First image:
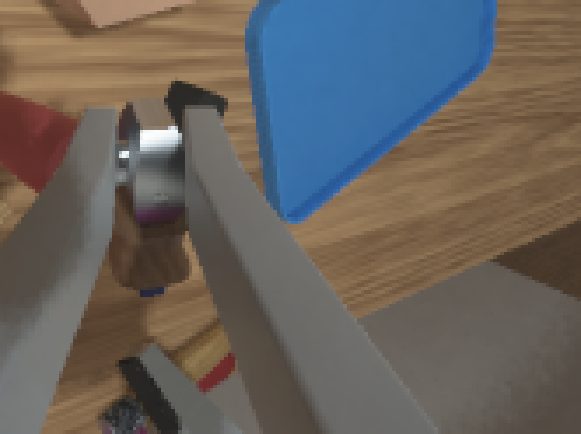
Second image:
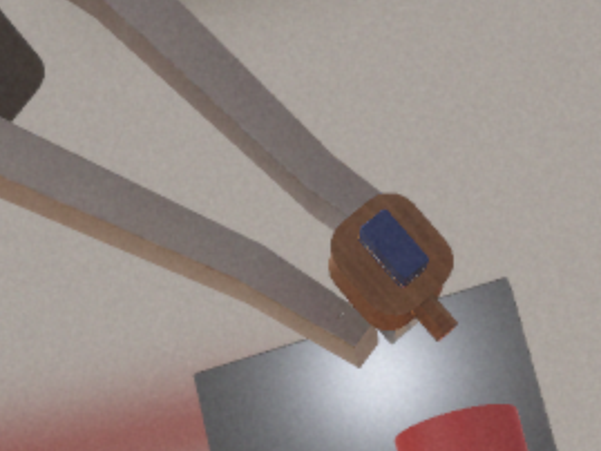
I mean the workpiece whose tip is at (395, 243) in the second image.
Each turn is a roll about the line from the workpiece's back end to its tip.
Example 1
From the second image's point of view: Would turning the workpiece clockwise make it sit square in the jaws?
No

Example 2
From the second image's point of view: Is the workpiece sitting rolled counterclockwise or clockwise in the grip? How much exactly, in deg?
Clockwise, 13°

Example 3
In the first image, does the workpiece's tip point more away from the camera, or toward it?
Away
